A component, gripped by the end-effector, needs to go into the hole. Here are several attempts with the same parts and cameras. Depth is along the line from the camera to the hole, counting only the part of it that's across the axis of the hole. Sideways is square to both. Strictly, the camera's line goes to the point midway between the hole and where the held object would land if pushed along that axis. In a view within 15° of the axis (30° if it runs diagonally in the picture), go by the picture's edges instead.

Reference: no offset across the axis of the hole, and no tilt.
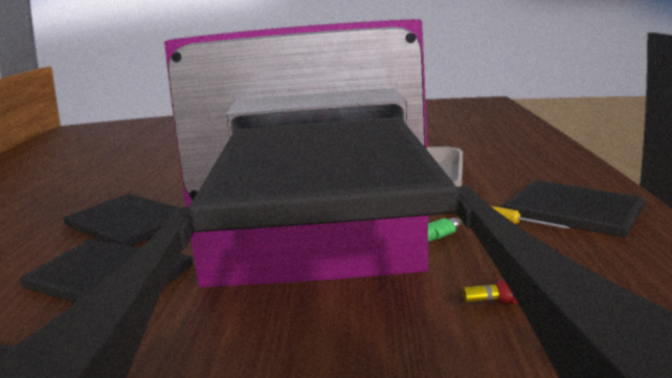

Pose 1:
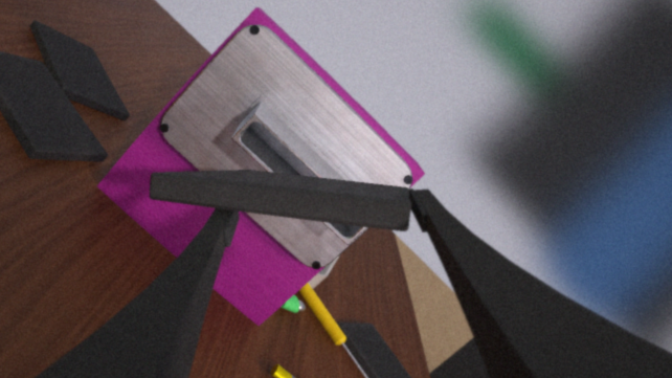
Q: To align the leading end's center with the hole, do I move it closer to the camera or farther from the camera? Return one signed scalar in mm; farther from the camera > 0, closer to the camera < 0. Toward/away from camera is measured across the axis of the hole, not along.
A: +8
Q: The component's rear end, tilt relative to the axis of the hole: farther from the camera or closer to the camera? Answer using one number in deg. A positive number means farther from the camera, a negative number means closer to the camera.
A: -16
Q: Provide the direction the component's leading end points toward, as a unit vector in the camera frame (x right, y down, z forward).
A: [0.17, -0.02, 0.98]

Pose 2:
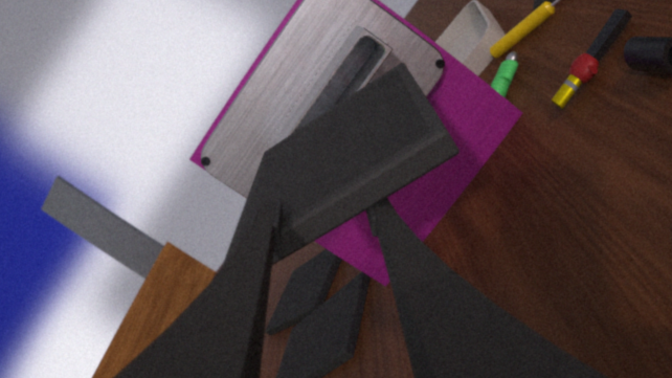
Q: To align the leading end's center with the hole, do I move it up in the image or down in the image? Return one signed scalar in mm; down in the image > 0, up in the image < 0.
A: +2
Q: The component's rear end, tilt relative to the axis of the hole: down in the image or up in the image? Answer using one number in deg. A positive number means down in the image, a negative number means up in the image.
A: +4
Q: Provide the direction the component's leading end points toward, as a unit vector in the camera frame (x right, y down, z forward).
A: [0.05, -0.37, 0.93]

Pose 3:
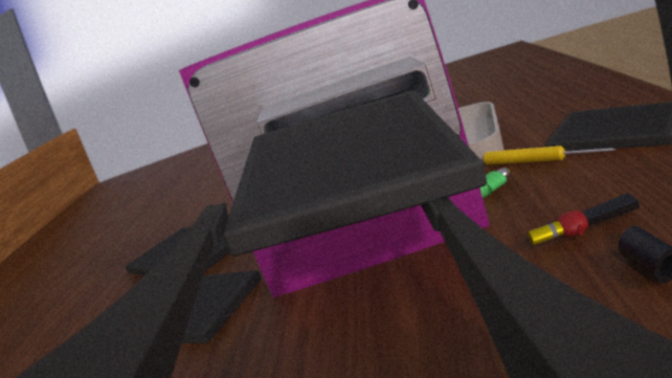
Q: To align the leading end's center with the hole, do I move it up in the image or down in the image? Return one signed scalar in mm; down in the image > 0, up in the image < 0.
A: -2
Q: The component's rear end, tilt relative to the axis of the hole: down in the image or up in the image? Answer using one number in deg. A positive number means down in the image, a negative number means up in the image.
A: +3
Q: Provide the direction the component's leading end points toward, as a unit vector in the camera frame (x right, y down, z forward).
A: [0.00, -0.33, 0.94]

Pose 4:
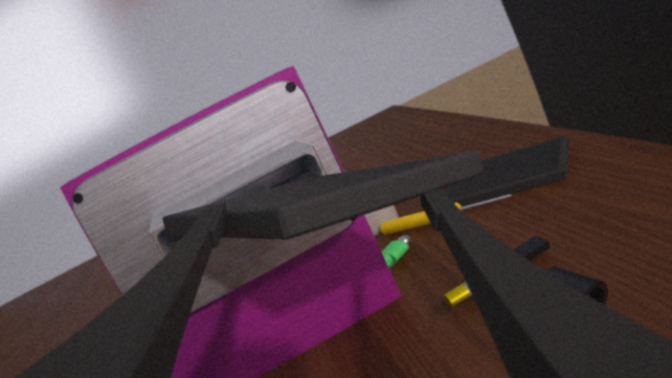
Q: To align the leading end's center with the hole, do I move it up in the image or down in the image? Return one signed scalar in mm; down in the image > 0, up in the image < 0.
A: +3
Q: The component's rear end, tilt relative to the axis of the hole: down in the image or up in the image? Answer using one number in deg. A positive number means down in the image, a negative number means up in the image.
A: -11
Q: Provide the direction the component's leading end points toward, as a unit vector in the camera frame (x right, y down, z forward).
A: [-0.51, 0.08, 0.86]

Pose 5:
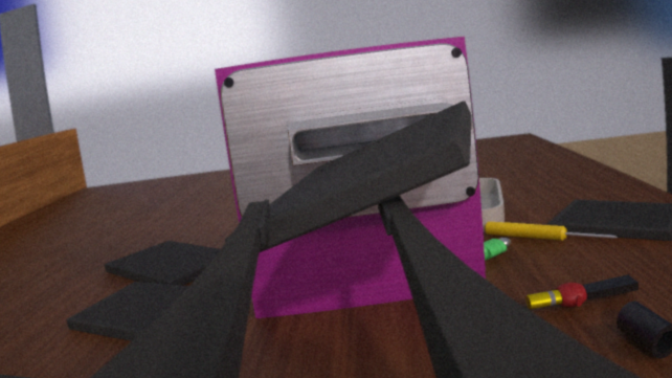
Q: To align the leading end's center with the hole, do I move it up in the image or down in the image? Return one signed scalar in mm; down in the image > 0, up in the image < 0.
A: -1
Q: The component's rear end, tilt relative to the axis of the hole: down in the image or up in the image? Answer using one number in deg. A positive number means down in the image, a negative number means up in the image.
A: +3
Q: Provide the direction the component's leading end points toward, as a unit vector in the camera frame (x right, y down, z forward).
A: [0.29, -0.23, 0.93]

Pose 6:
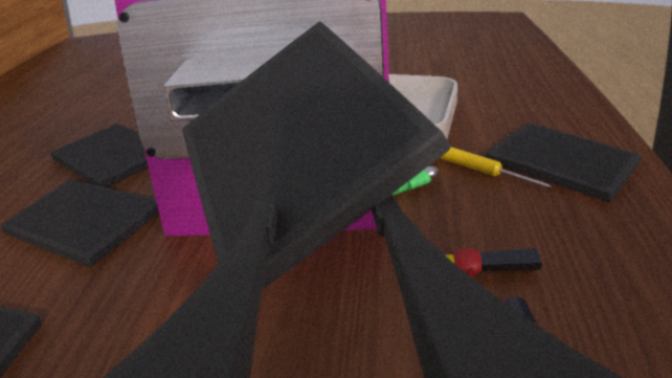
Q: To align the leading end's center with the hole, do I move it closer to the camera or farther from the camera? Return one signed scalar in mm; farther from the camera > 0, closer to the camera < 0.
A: +10
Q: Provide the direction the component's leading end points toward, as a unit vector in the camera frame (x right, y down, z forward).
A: [-0.30, -0.52, 0.80]

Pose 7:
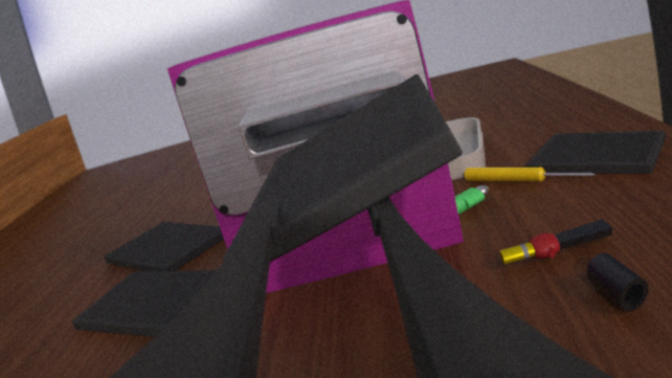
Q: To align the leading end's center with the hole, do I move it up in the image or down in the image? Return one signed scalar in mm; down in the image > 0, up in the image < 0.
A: +2
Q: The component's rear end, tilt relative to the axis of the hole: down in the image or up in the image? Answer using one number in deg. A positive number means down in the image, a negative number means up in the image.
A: +2
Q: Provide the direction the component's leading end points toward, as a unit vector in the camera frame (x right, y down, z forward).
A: [0.11, -0.32, 0.94]
